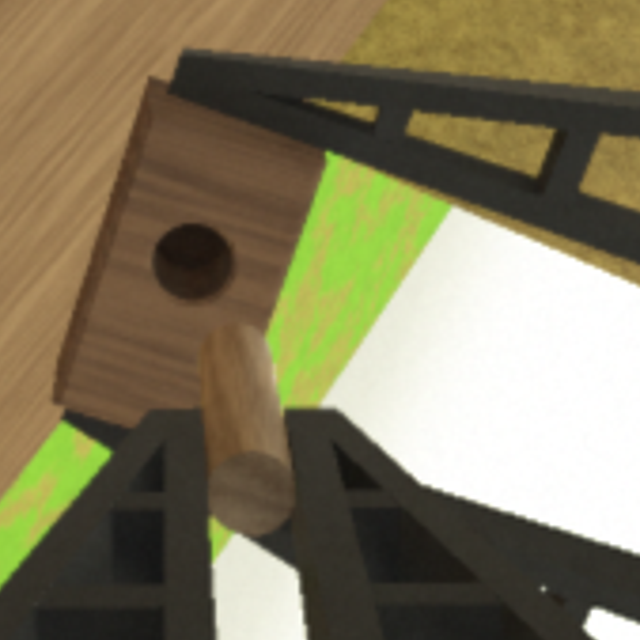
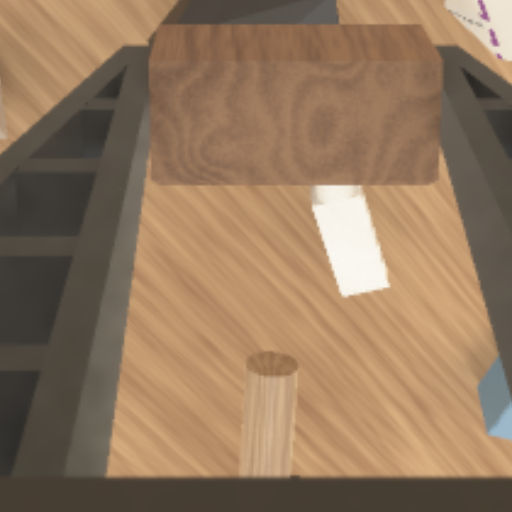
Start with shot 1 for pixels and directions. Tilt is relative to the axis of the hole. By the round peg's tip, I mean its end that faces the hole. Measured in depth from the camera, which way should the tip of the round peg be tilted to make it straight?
Toward the camera
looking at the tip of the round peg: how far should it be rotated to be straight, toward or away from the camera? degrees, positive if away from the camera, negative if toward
-3°
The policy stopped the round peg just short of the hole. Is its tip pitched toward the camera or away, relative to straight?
Its tip is pitched away from the camera.
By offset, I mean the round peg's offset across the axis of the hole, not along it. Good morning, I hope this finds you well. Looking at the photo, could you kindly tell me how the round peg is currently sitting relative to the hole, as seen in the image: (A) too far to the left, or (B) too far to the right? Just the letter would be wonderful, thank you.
B
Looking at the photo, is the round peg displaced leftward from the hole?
No
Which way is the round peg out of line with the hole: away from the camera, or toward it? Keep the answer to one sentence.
It is out of line away from the camera.
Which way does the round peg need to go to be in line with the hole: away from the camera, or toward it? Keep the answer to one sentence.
It needs to go toward the camera.
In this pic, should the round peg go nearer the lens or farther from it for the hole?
Nearer
